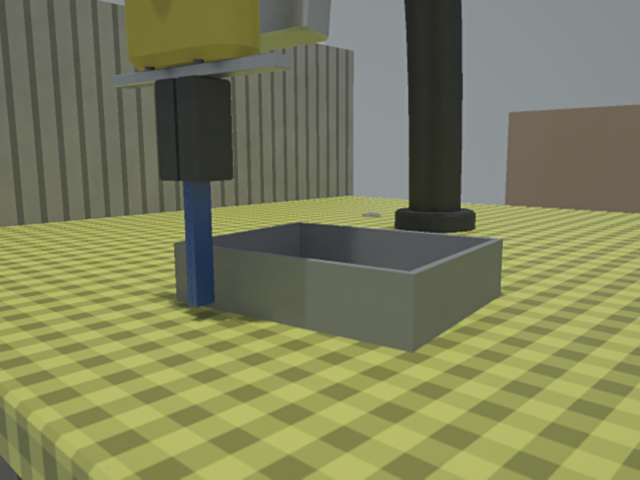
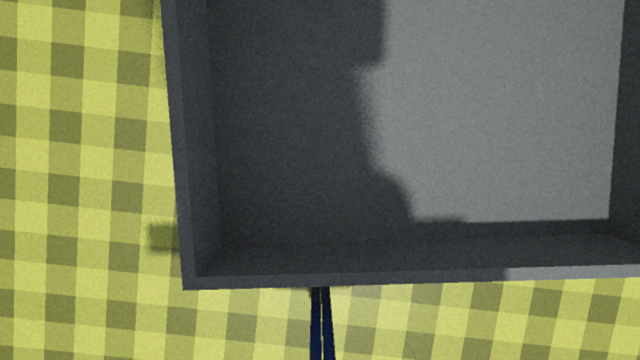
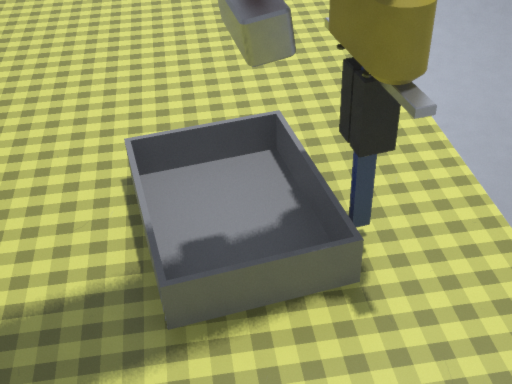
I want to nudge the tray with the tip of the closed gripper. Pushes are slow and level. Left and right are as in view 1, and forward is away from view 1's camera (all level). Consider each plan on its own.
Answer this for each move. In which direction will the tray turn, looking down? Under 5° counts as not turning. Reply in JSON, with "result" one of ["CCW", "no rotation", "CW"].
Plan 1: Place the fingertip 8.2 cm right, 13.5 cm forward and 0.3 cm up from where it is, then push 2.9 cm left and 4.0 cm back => {"result": "CCW"}
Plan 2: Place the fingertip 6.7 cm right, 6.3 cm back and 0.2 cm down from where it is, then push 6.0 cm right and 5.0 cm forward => {"result": "CCW"}
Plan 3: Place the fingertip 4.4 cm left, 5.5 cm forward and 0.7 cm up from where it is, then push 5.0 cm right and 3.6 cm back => {"result": "CCW"}
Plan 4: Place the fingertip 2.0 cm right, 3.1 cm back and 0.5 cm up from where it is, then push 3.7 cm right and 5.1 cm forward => {"result": "no rotation"}
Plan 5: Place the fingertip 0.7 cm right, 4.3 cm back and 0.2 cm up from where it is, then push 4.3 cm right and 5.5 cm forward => {"result": "no rotation"}
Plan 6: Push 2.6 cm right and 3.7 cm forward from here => {"result": "CW"}
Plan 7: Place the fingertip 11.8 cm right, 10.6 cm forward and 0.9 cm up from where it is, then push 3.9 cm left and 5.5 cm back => {"result": "no rotation"}
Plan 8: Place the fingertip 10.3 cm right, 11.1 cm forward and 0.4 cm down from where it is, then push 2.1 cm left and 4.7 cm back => {"result": "no rotation"}
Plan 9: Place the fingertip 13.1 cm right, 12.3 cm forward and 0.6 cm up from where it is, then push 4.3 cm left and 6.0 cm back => {"result": "no rotation"}
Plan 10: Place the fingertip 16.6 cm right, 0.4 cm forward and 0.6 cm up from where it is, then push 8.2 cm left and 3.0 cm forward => {"result": "no rotation"}
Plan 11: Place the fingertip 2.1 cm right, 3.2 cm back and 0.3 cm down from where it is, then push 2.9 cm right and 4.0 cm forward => {"result": "no rotation"}
